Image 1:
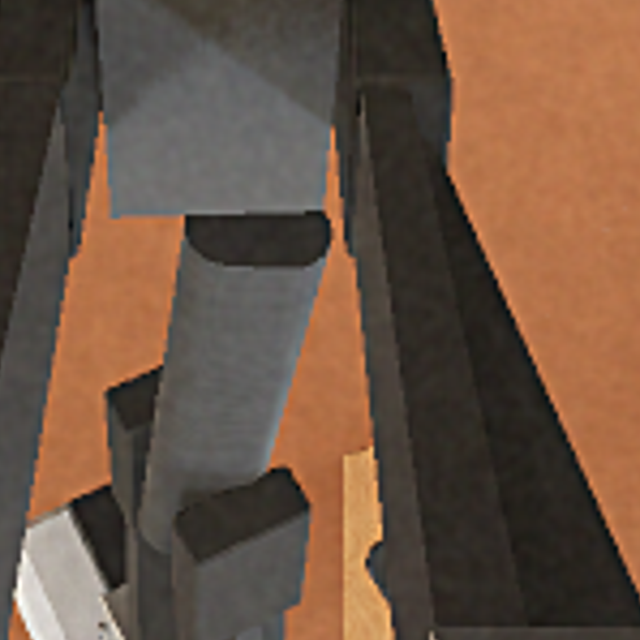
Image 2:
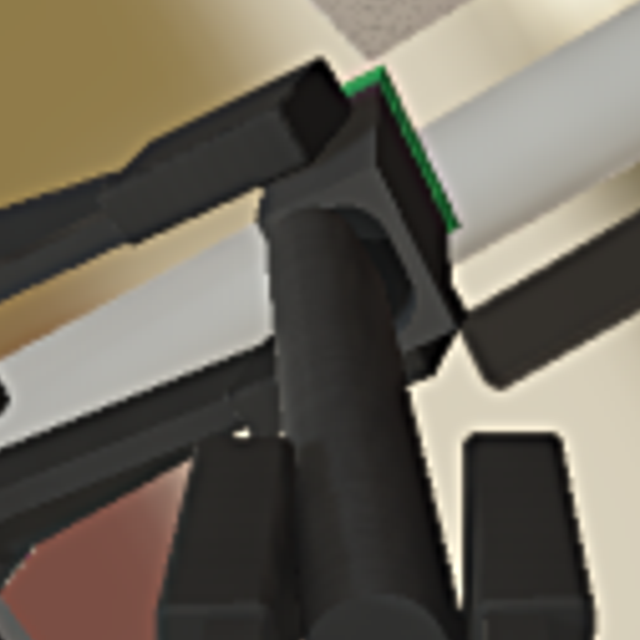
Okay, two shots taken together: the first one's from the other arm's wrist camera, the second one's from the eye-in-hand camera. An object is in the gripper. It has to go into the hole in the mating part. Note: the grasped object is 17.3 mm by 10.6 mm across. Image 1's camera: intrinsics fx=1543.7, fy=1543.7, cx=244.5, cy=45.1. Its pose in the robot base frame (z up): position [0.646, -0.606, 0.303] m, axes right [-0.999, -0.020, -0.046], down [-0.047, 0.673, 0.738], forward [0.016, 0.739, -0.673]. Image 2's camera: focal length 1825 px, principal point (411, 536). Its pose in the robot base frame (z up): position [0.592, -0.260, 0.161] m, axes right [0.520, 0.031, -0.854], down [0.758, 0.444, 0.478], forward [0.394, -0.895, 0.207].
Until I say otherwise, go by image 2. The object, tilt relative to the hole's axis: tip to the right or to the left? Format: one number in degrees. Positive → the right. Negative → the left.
-6
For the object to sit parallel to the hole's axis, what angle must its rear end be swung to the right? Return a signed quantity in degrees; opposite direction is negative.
-6
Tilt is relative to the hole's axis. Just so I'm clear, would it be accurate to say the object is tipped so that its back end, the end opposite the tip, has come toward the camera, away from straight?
No
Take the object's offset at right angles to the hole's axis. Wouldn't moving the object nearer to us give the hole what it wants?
No
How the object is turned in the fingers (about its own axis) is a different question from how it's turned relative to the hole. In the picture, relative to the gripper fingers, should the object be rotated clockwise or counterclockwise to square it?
It should be rotated clockwise.
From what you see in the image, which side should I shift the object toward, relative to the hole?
The right
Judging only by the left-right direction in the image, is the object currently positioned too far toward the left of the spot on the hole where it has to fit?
Yes
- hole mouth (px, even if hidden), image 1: (214, 156)
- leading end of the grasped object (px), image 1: (258, 228)
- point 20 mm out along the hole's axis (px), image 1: (212, 264)
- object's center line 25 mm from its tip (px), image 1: (234, 337)
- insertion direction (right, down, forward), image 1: [0.02, -0.69, -0.72]
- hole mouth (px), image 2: (357, 276)
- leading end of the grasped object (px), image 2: (326, 275)
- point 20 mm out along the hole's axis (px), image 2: (353, 335)
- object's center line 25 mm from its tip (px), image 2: (342, 367)
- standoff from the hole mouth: 12.0 mm
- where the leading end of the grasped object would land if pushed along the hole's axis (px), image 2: (330, 242)
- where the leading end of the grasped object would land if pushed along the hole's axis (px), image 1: (261, 162)
